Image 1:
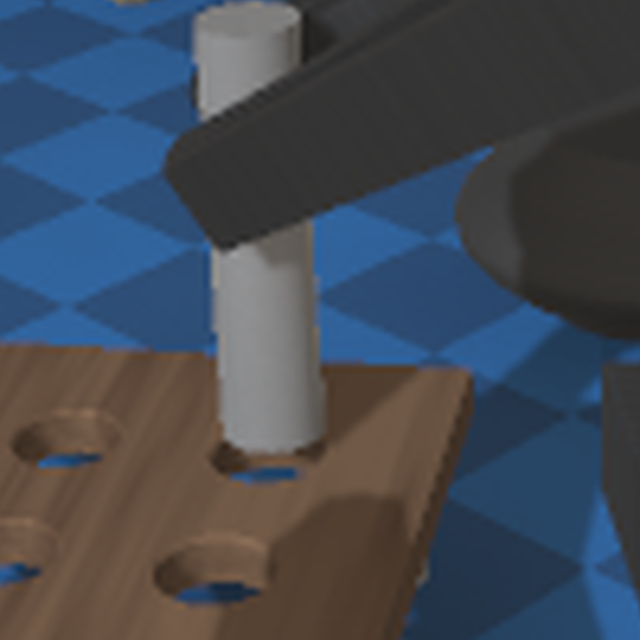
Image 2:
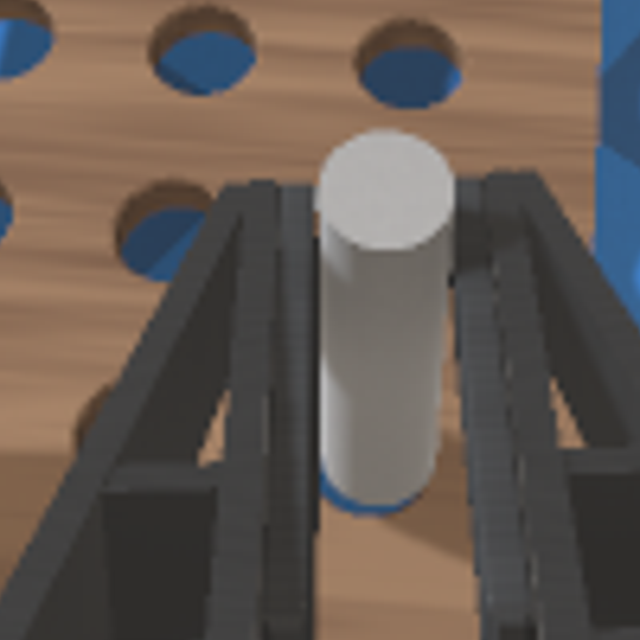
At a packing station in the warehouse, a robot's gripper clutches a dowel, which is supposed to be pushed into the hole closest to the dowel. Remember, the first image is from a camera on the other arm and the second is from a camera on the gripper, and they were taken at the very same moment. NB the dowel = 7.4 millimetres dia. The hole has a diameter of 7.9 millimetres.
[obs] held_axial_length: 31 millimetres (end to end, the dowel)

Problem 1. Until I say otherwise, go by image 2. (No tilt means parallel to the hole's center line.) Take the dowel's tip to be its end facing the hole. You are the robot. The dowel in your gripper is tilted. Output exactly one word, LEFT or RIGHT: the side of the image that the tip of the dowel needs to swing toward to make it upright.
RIGHT
